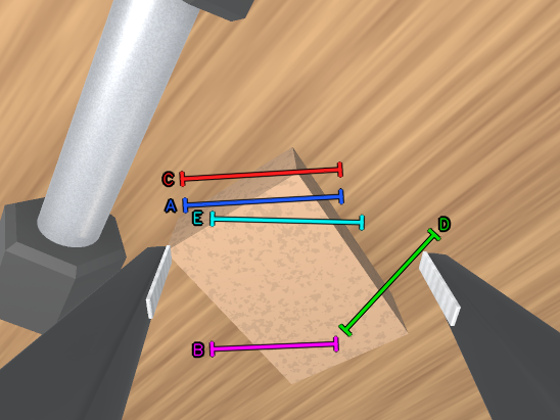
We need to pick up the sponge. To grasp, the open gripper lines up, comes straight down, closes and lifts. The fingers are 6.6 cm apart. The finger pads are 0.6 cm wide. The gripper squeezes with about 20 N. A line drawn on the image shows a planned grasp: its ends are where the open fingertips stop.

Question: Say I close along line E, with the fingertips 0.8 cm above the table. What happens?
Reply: A finger hits the sponge on the way in.
